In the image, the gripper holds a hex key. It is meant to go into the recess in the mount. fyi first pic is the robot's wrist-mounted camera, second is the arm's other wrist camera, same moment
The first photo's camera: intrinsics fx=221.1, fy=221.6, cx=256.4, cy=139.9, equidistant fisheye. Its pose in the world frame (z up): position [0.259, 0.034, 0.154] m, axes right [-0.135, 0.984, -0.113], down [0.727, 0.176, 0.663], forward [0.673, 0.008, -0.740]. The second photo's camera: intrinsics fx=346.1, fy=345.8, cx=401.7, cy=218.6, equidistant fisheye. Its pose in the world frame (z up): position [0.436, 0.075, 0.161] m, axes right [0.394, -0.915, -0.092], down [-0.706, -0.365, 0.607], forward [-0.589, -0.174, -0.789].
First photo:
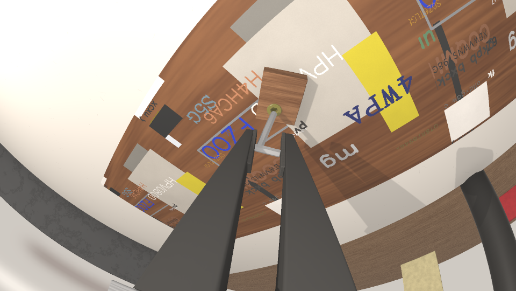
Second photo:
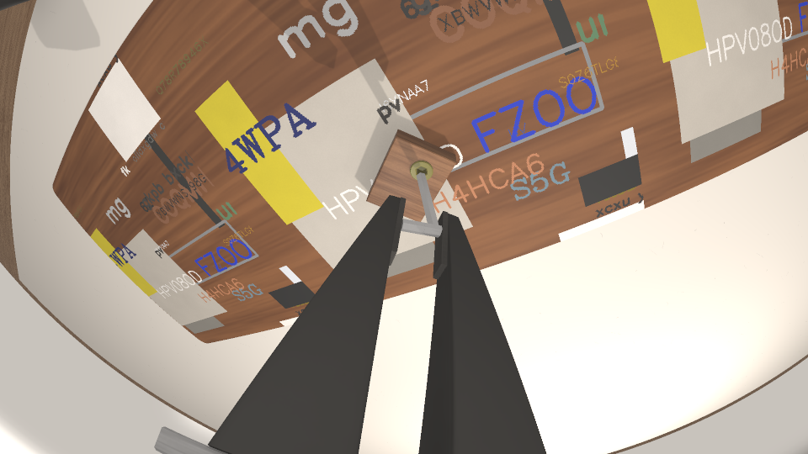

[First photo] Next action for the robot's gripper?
Swing the hex key's back end 11° right, pivoting on its tip. Twist it 5° clockwise, as seen from its back end. Then guide it straight in.

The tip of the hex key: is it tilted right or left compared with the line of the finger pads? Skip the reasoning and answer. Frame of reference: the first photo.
right
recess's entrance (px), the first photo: (274, 110)
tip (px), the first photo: (274, 113)
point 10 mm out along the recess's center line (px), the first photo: (273, 118)
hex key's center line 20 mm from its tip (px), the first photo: (267, 129)
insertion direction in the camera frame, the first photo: [0.11, -0.66, 0.74]
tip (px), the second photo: (420, 176)
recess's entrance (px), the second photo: (421, 171)
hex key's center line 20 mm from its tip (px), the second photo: (427, 200)
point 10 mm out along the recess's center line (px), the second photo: (420, 182)
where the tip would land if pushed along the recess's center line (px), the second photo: (421, 172)
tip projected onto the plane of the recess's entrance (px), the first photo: (274, 110)

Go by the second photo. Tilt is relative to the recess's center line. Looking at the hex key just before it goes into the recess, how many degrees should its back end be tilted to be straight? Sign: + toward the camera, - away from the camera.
+2°

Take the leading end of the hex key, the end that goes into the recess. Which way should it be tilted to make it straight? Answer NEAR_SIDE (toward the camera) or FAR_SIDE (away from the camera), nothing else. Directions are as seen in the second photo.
FAR_SIDE
